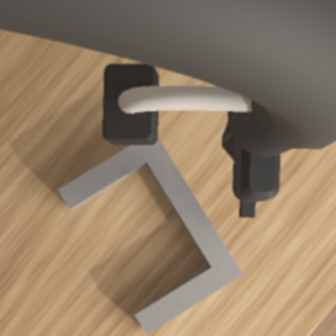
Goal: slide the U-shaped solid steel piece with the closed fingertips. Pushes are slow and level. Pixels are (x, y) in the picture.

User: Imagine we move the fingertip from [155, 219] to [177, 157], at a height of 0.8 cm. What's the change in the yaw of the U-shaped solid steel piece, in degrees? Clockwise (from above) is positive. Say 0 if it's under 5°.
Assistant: 16
